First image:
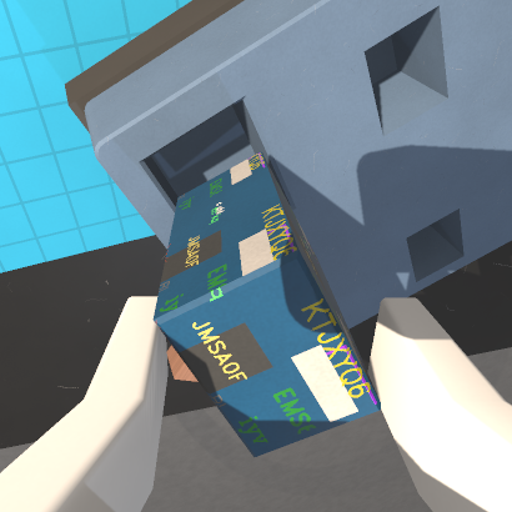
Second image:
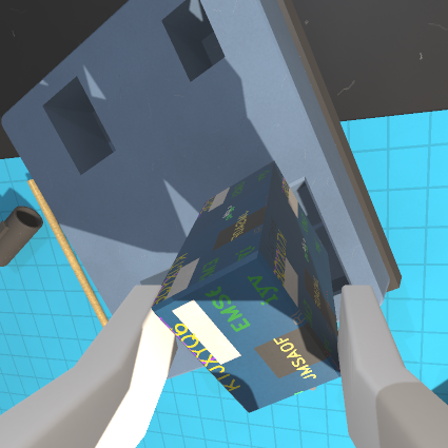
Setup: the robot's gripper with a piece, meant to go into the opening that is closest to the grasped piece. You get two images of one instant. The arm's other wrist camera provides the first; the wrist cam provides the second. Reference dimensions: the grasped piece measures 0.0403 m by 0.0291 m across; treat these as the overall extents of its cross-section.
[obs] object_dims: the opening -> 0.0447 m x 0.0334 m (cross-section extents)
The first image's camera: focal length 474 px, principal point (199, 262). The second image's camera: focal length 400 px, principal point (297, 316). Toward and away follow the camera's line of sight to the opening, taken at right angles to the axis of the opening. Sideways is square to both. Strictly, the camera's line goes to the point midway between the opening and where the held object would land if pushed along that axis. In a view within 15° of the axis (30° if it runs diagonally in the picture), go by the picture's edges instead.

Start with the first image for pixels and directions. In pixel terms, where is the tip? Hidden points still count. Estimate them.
(249, 227)
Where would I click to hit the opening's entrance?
(224, 187)
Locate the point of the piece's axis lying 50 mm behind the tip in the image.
(263, 310)
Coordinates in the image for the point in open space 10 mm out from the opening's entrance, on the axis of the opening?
(235, 204)
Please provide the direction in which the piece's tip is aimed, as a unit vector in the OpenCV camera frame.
[0.03, -0.45, 0.89]
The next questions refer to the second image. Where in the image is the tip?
(269, 227)
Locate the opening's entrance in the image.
(290, 251)
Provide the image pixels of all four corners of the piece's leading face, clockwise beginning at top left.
(210, 201), (273, 163), (324, 251), (266, 280)
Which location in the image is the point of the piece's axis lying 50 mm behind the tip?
(259, 299)
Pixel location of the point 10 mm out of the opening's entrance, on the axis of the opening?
(282, 256)
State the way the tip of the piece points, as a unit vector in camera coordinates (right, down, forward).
[0.00, -0.58, 0.81]
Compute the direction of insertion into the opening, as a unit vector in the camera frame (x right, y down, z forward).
[0.29, -0.35, 0.89]
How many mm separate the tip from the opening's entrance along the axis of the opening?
8.7 mm
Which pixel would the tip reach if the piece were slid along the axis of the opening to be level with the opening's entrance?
(277, 223)
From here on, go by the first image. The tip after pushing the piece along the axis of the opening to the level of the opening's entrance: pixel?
(240, 212)
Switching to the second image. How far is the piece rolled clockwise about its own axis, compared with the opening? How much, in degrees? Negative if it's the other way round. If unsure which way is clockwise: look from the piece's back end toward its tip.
-1
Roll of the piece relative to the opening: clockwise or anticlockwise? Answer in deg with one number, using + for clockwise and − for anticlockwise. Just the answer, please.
-1
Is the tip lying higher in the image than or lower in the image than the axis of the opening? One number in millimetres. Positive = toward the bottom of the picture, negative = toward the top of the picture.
-12.2
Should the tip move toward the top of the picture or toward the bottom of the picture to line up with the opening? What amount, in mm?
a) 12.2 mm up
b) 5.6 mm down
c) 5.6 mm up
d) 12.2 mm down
d
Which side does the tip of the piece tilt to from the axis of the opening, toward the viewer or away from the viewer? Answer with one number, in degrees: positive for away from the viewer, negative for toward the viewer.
8
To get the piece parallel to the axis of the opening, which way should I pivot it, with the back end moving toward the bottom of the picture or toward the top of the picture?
Up
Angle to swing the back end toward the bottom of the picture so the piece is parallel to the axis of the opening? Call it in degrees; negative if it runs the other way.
-21
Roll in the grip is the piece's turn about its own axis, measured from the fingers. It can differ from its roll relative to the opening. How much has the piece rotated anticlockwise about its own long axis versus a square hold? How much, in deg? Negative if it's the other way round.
29
